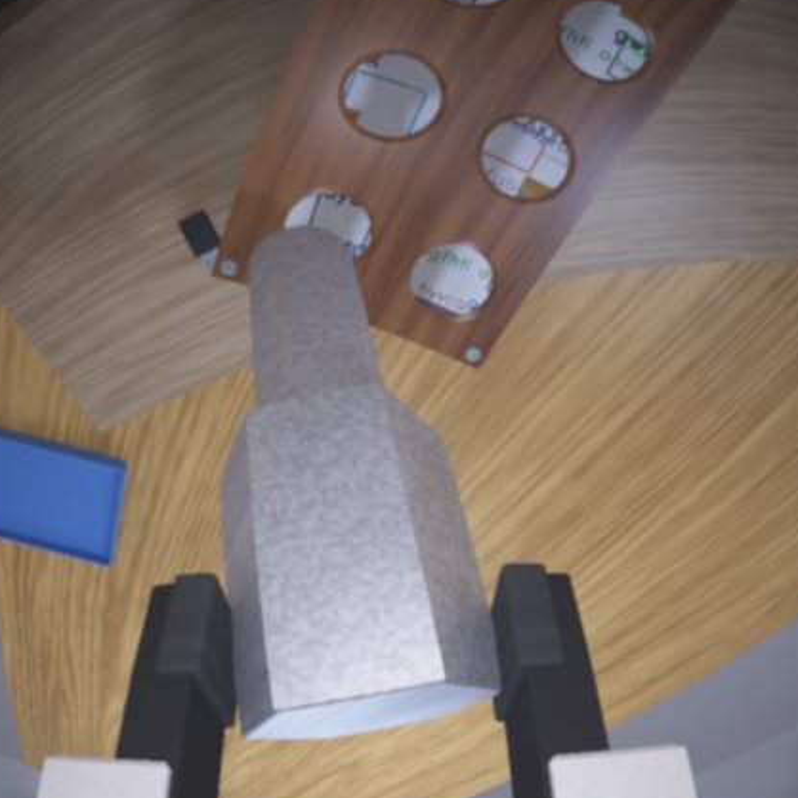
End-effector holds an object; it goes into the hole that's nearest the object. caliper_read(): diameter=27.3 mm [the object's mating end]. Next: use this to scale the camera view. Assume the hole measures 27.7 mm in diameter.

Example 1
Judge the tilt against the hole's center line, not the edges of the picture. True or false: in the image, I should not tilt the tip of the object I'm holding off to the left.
True
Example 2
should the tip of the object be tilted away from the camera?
yes
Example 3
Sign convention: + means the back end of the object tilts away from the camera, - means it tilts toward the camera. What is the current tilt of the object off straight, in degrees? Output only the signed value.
+14
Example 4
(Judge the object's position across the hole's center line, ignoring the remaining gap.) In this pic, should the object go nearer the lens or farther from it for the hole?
Nearer
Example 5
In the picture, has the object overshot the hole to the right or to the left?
It has overshot to the left.
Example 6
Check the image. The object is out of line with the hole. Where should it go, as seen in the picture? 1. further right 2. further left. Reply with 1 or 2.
1
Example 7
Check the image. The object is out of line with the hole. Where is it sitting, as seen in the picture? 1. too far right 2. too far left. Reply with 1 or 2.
2
